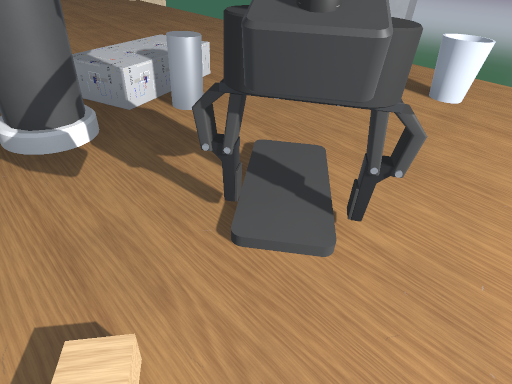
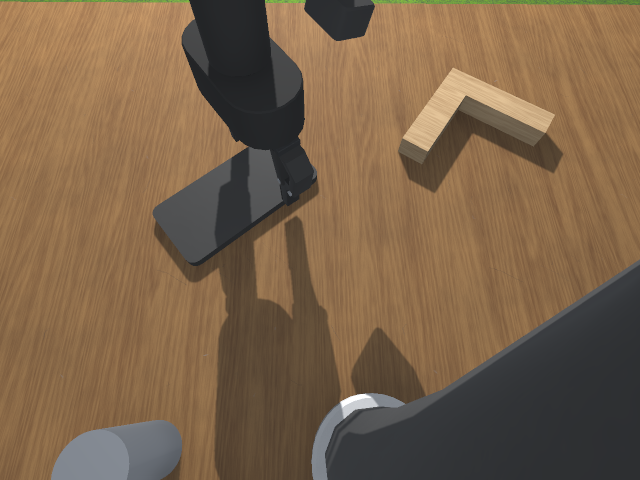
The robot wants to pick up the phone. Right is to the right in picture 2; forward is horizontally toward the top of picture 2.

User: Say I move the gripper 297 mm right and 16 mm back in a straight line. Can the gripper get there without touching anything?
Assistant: No
